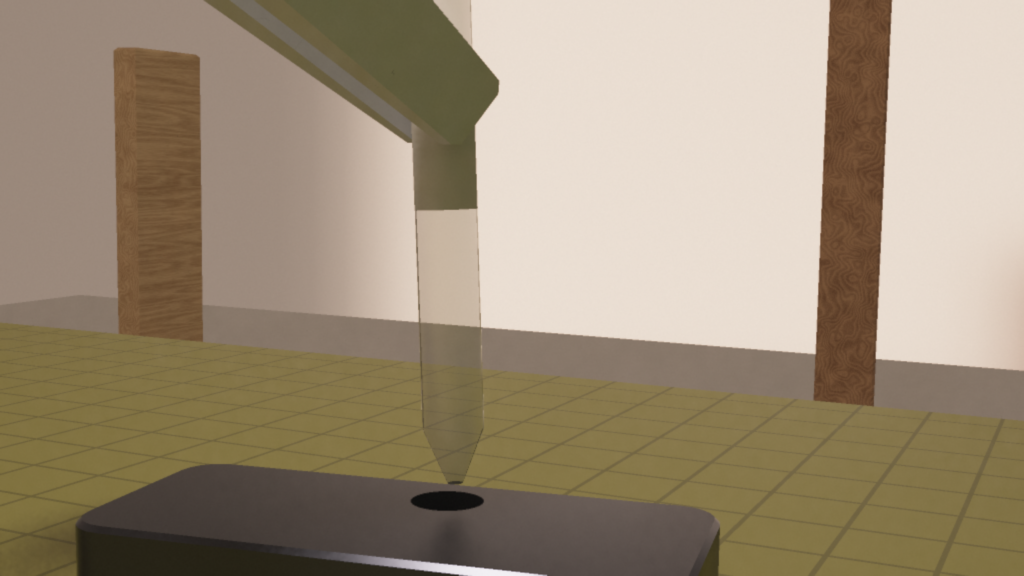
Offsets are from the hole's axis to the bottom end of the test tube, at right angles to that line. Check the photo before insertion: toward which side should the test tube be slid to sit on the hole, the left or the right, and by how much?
The left, 1.4 mm
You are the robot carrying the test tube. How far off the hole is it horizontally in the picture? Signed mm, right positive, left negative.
+1.4 mm
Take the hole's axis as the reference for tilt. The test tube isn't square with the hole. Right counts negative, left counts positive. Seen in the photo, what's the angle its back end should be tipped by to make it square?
-2°
